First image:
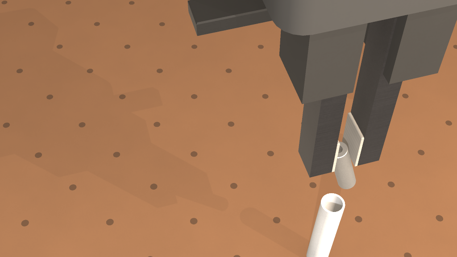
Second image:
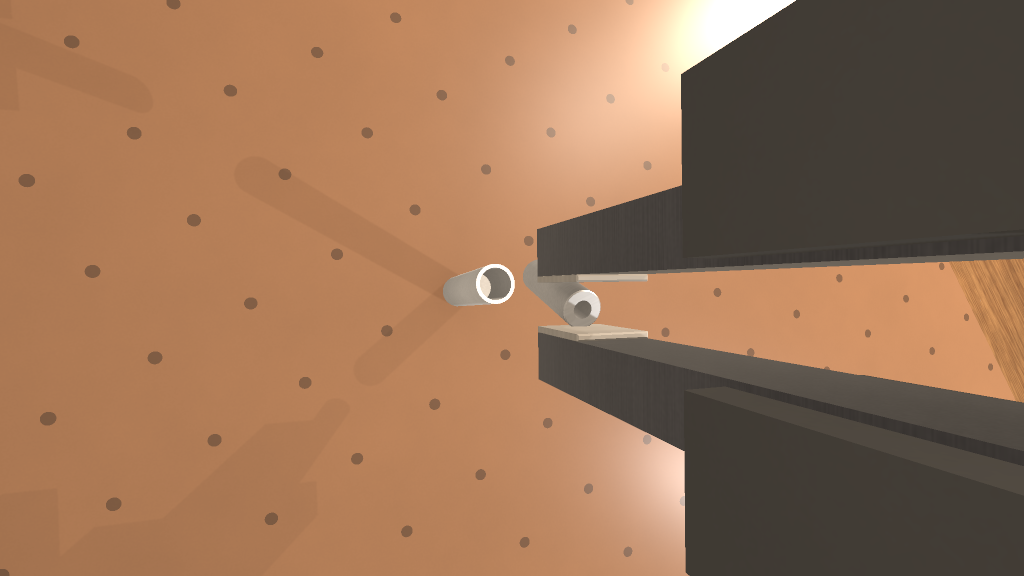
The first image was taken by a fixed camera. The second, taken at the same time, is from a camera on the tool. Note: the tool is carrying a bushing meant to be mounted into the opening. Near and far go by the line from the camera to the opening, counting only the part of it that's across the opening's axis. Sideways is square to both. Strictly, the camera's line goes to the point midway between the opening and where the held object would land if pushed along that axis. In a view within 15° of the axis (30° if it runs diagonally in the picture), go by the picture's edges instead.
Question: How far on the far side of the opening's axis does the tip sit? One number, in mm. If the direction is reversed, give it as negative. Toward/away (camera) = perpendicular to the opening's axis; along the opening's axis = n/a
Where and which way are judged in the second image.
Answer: 4.7

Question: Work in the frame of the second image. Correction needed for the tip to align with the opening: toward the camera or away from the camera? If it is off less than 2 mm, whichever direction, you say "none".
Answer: Toward

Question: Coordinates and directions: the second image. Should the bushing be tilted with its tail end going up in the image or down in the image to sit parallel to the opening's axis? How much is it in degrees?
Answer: Up, 18°

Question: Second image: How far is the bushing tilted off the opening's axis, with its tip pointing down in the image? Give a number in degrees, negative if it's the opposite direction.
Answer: -18

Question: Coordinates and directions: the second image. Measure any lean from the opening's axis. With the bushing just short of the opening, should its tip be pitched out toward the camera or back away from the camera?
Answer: Out toward the camera
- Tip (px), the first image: (346,181)
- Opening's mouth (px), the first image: (333,203)
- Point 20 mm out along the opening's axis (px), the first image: (339,183)
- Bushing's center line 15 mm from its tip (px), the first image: (342,166)
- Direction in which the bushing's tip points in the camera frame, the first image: [0.28, 0.55, 0.79]
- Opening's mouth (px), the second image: (495,283)
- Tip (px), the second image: (538,275)
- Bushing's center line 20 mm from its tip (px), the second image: (564,295)
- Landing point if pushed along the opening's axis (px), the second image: (508,281)
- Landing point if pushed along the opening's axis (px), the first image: (337,210)
